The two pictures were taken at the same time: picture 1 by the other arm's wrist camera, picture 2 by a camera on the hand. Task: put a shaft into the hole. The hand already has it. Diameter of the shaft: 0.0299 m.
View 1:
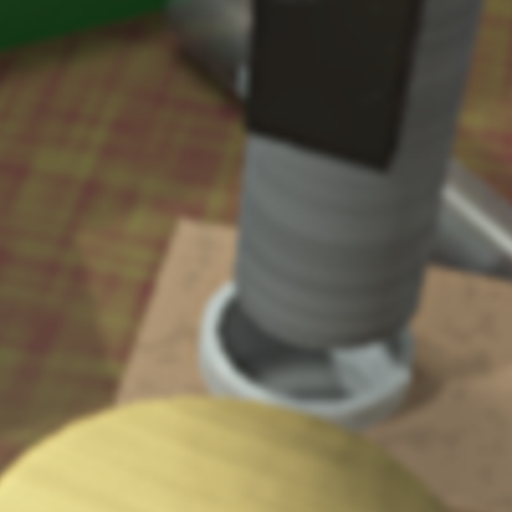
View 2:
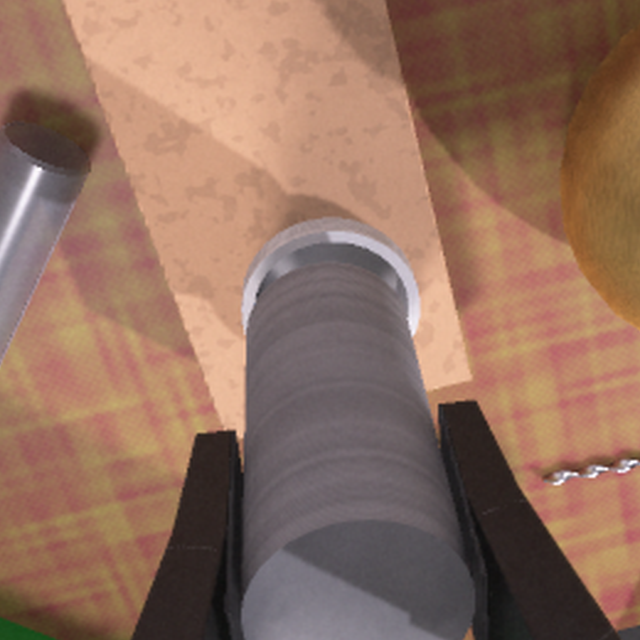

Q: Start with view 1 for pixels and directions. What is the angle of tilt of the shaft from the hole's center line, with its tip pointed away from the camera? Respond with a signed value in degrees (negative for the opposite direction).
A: 0.0

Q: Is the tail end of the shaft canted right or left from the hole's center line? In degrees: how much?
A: 0.0°
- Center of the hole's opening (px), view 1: (308, 334)
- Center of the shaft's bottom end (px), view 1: (326, 283)
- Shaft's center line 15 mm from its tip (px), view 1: (338, 211)
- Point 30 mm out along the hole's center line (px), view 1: (330, 193)
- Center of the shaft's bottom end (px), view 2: (328, 334)
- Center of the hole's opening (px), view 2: (331, 312)
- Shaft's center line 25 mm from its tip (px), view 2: (336, 410)
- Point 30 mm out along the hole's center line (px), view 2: (342, 396)
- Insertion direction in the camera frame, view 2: [-0.13, -0.46, 0.88]
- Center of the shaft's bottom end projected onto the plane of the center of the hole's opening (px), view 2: (325, 306)
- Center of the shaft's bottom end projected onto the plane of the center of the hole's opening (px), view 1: (319, 332)

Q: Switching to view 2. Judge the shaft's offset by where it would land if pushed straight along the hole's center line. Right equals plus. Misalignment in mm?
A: -1.2 mm

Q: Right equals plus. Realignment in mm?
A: 1.2 mm
